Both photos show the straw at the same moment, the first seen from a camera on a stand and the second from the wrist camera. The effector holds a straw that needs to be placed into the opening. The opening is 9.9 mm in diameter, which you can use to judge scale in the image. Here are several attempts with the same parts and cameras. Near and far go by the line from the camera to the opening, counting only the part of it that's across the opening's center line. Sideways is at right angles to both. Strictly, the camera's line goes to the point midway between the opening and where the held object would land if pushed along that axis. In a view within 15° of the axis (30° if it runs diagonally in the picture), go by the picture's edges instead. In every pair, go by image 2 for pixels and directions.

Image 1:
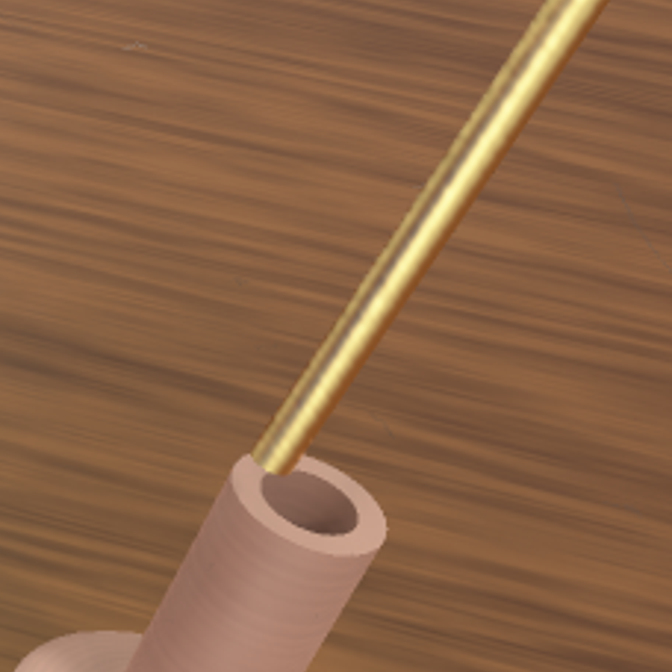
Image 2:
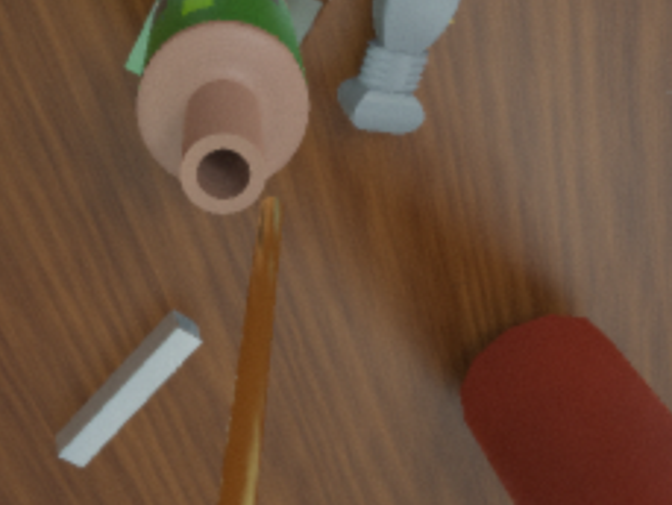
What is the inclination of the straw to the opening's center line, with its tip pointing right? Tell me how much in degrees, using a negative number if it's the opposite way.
+5
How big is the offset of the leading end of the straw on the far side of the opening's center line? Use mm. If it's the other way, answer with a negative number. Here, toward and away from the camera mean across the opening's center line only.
+4.1
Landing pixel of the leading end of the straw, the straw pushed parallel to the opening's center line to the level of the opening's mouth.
(270, 192)
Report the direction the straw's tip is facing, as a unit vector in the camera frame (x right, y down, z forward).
[0.10, -0.45, 0.89]

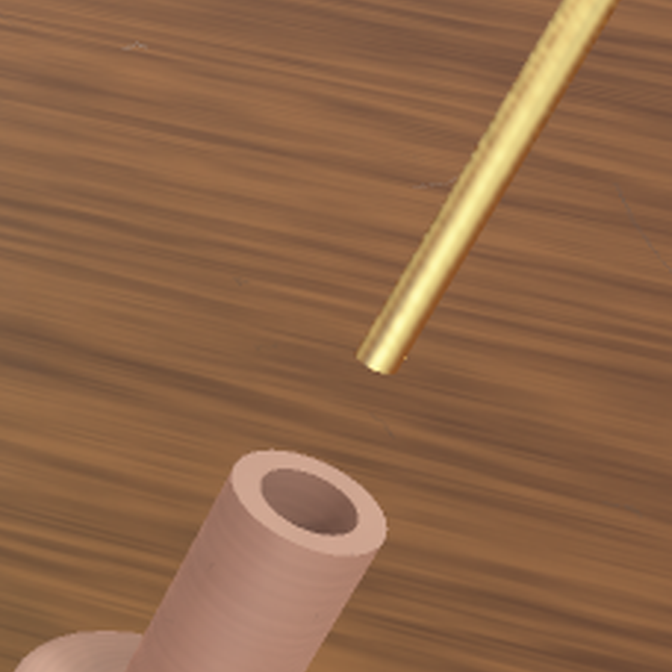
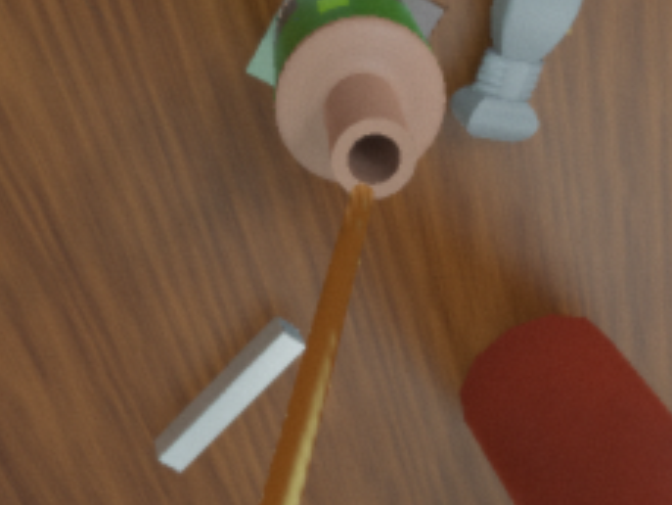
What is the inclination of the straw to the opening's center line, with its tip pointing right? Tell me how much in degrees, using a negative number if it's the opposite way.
+10
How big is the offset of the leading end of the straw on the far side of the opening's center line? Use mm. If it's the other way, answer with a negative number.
+0.5
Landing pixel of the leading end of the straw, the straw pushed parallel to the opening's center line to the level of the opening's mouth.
(356, 166)
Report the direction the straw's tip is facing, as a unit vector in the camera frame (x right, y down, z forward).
[0.22, -0.47, 0.86]

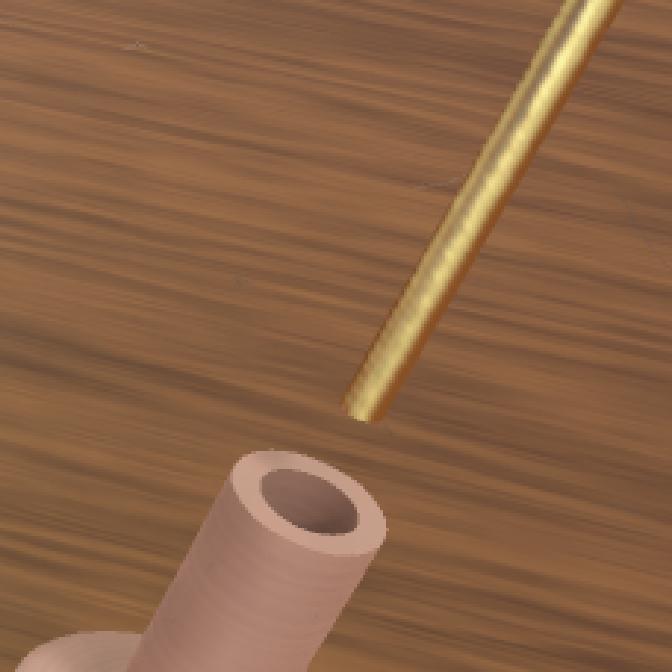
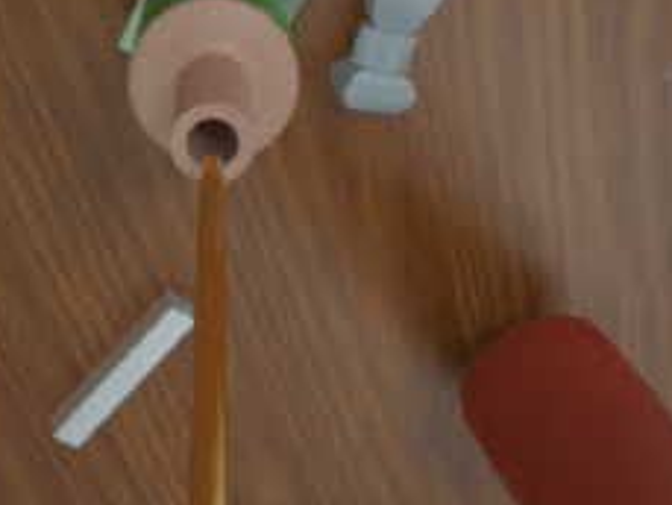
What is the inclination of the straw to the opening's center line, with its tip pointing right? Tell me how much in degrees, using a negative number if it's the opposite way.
0
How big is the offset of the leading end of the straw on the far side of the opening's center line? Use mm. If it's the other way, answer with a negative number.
0.0
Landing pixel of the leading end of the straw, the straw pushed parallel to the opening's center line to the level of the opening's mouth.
(212, 143)
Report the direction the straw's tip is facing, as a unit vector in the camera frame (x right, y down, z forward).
[0.01, -0.51, 0.86]

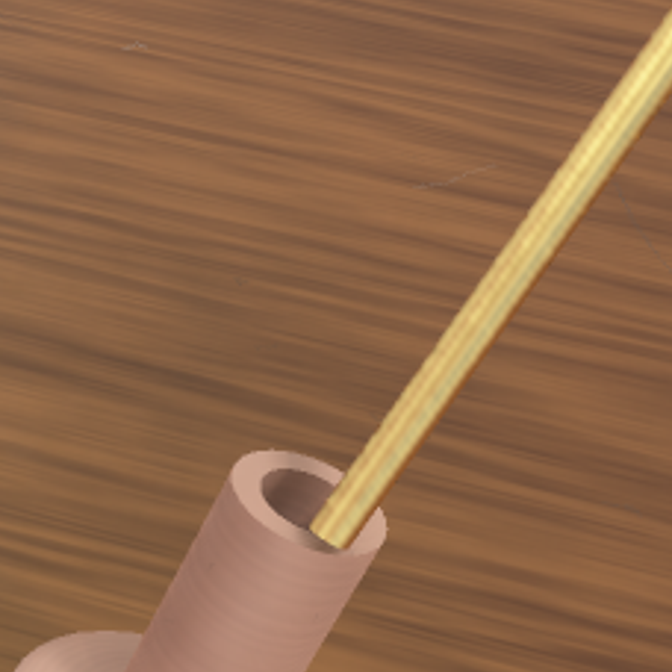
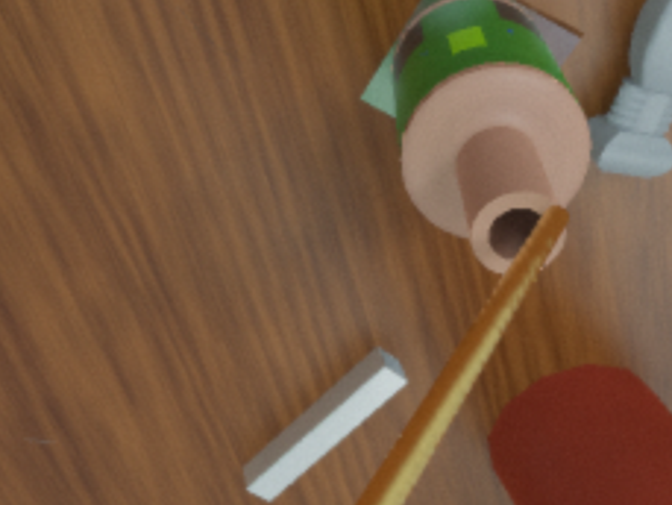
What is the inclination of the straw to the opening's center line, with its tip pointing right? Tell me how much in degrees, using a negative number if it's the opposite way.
+18
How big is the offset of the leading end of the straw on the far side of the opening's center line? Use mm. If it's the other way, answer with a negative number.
-1.3
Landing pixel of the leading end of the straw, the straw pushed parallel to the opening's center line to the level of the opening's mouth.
(555, 214)
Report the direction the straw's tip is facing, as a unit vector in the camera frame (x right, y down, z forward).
[0.47, -0.43, 0.77]

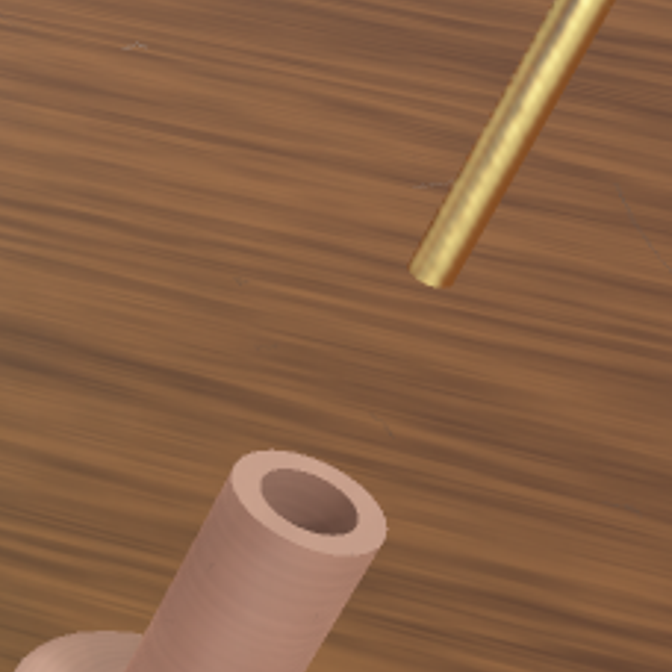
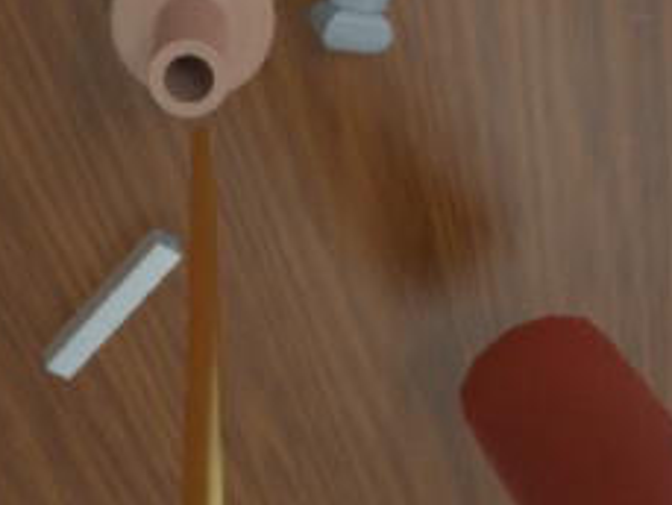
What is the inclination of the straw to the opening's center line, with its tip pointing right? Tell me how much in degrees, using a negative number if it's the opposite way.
-1
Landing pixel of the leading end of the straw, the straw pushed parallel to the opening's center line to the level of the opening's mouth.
(205, 79)
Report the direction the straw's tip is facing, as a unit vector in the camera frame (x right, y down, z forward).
[0.00, -0.55, 0.84]
